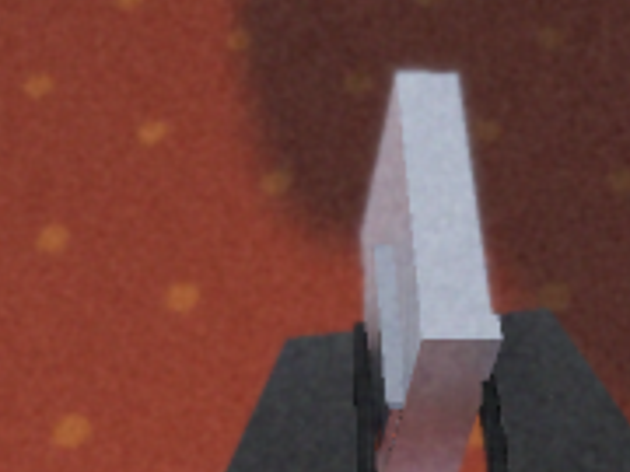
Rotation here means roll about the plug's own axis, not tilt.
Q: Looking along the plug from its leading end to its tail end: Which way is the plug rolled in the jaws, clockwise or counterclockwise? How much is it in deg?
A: counterclockwise, 12°

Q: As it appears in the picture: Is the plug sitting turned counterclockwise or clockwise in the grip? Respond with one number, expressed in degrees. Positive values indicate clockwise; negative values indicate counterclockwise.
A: 12

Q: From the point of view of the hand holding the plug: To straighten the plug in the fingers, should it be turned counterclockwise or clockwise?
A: counterclockwise
